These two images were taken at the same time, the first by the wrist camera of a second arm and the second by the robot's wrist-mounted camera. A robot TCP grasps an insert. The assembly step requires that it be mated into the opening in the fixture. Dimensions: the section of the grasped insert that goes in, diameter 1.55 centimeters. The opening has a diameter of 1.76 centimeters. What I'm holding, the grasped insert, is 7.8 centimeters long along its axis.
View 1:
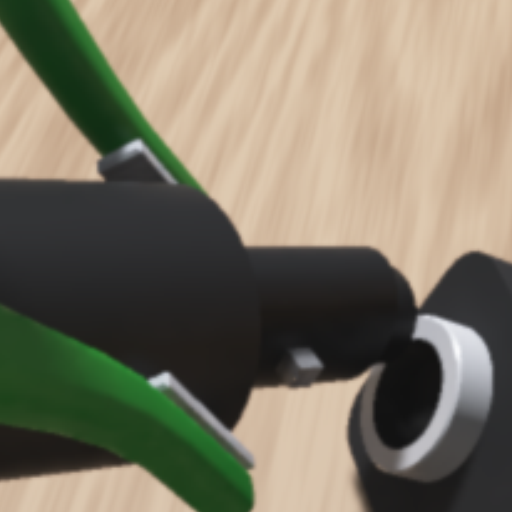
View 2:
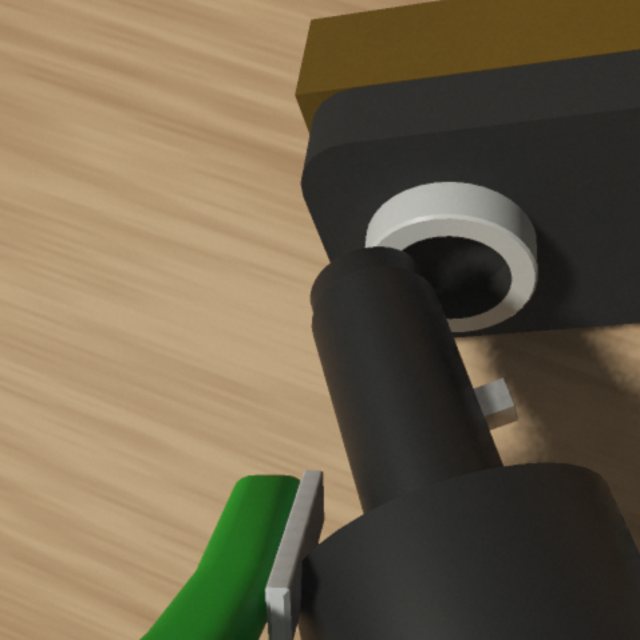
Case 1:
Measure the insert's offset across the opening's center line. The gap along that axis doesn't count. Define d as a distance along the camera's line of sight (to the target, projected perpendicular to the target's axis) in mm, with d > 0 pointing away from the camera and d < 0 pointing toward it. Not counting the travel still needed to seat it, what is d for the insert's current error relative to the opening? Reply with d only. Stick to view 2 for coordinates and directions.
-3

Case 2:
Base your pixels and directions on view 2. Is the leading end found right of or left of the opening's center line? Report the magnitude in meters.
Left, 0.012 m

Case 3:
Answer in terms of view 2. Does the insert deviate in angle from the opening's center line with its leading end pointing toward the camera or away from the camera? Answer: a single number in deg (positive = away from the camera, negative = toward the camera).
-1

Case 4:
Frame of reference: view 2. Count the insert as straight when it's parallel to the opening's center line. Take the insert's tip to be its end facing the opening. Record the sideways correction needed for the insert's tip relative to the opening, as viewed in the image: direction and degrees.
Right, 20°

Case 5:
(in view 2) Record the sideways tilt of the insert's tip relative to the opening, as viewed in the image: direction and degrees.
Left, 20°
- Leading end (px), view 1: (382, 313)
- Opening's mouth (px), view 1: (406, 394)
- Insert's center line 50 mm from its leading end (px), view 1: (107, 325)
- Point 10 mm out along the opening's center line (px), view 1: (353, 378)
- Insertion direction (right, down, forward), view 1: [0.83, 0.19, 0.53]
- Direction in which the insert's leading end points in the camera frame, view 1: [0.75, -0.12, 0.65]
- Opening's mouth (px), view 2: (449, 279)
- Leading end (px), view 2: (365, 284)
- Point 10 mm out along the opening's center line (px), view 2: (447, 335)
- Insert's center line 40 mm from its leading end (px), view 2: (456, 555)
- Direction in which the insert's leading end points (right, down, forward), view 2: [-0.29, -0.81, 0.51]
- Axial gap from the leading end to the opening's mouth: 0.005 m
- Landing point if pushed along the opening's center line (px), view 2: (368, 257)
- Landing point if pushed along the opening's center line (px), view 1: (408, 321)
